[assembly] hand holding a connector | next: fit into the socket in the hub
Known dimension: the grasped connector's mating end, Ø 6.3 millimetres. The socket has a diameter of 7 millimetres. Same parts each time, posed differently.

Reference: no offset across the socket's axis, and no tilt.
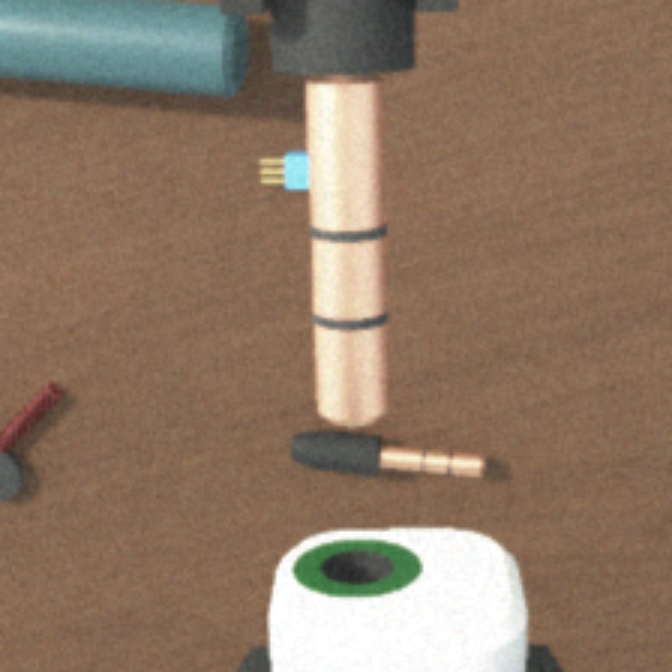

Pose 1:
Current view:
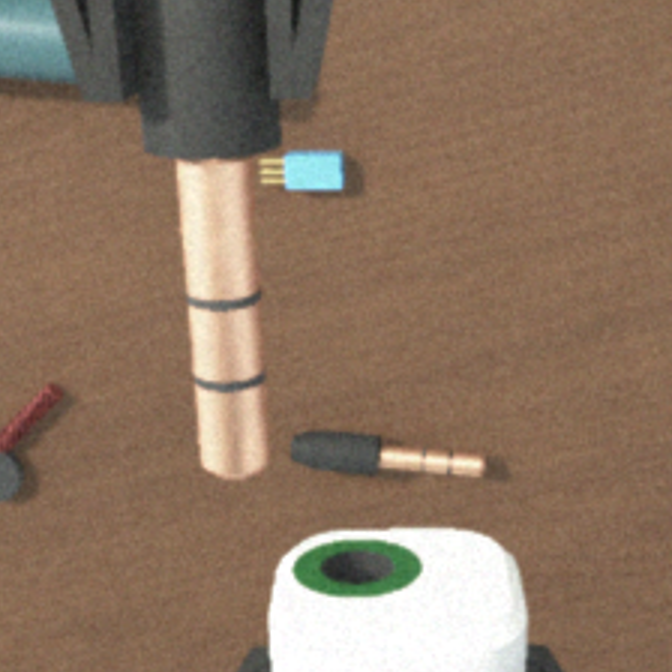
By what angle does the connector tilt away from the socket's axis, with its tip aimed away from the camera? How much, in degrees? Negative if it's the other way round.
3

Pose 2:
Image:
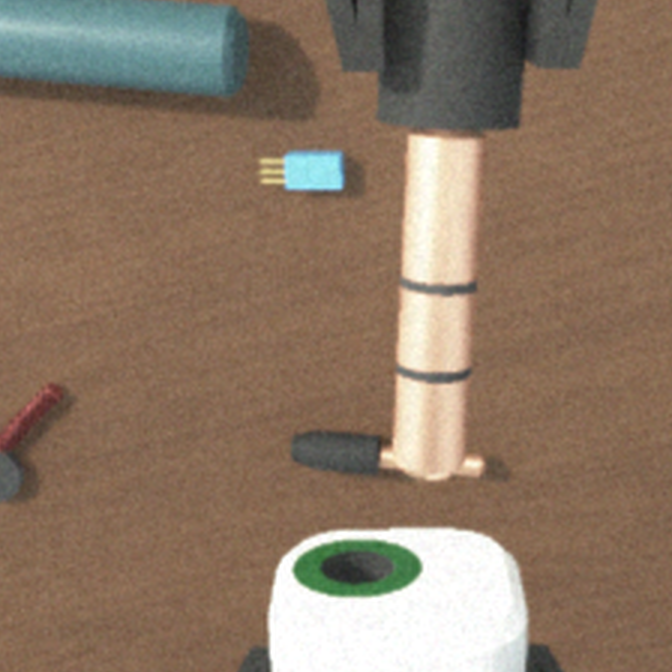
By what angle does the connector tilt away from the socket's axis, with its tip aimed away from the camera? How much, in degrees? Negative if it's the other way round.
-2

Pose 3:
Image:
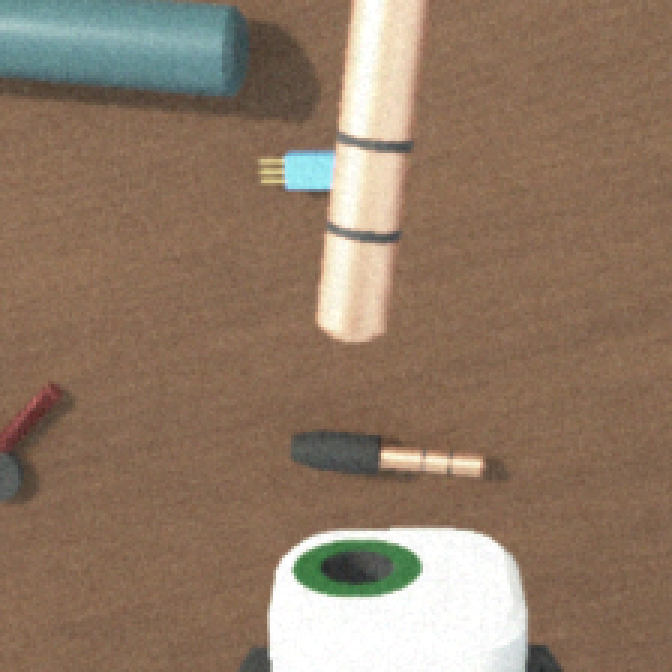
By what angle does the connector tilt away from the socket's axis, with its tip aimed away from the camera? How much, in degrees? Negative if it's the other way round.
1

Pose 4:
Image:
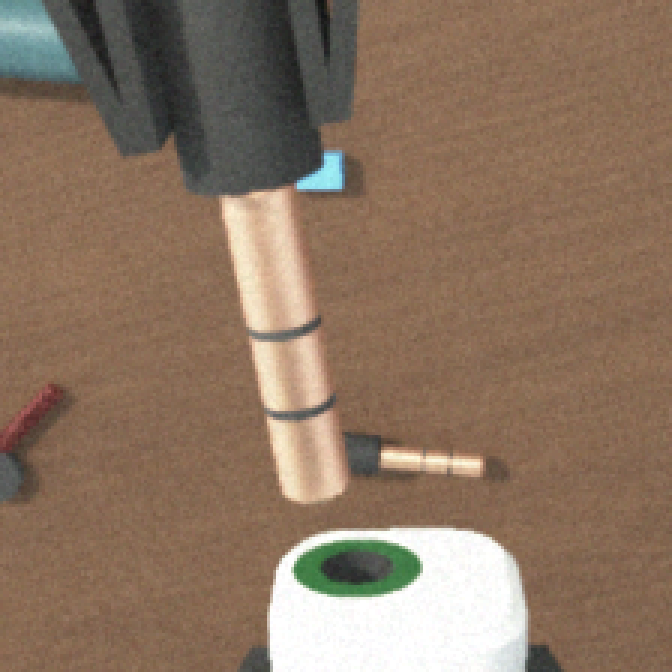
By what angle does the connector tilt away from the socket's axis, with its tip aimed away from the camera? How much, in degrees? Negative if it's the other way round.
6

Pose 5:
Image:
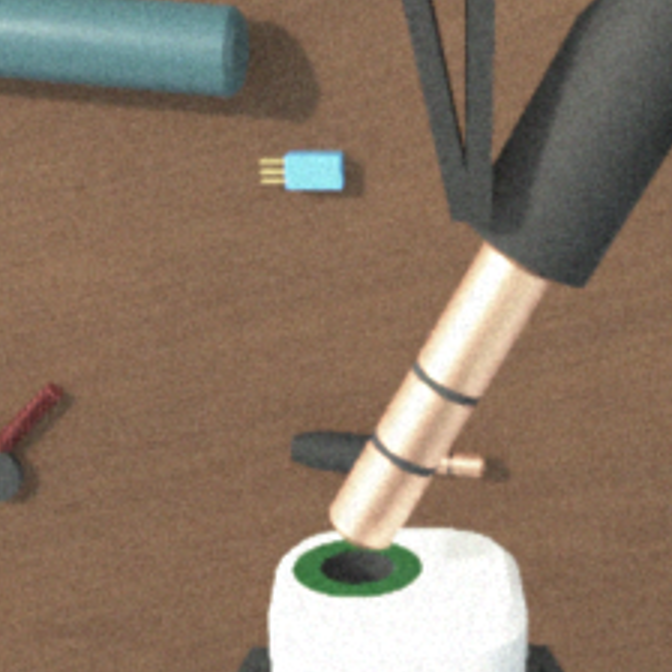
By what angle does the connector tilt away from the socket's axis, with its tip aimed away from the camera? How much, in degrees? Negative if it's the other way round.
4

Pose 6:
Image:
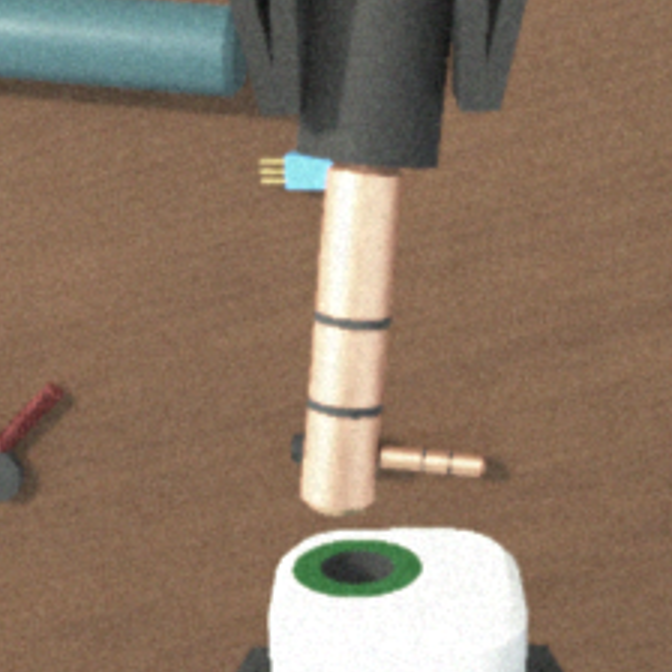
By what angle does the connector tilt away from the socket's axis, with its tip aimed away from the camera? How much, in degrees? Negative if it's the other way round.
-4
